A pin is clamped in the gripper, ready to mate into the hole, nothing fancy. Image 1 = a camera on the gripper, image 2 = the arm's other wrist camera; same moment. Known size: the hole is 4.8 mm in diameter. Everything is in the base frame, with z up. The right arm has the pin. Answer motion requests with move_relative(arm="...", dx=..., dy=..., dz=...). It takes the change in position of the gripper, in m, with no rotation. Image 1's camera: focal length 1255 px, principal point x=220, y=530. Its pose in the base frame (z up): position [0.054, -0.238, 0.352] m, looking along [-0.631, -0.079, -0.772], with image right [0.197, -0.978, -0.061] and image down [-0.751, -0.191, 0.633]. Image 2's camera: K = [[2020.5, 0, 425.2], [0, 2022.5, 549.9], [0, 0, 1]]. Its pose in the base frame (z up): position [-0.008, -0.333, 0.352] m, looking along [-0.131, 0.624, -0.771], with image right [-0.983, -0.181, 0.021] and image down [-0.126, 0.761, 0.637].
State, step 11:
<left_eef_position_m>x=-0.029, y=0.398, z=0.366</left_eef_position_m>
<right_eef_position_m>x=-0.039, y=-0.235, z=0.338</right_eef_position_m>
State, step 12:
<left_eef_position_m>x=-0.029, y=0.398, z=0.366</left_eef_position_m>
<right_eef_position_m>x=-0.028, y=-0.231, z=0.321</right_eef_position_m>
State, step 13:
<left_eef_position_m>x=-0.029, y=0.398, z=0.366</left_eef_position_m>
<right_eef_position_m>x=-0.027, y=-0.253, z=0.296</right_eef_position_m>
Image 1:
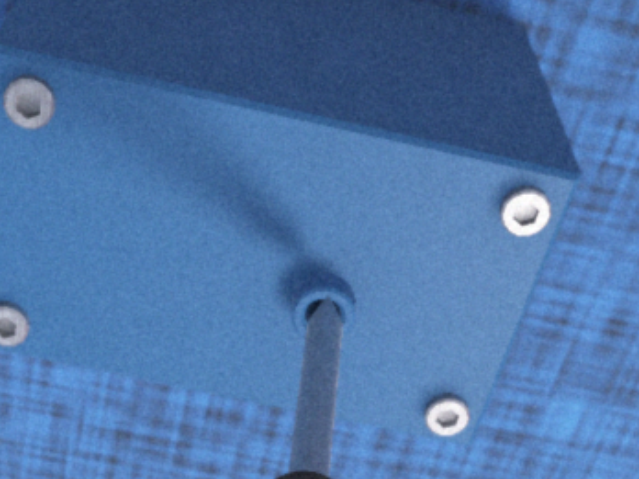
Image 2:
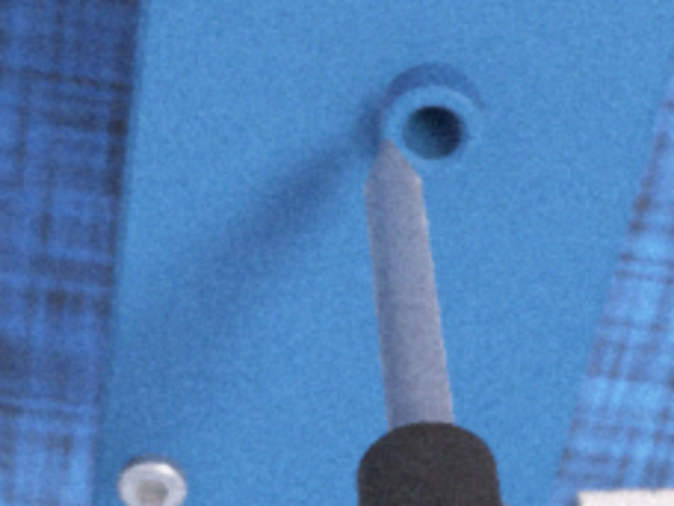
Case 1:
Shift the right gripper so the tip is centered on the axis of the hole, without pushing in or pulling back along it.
move_relative(arm="right", dx=-0.004, dy=0.000, dz=0.000)

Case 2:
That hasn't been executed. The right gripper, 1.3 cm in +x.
move_relative(arm="right", dx=0.013, dy=0.000, dz=0.000)
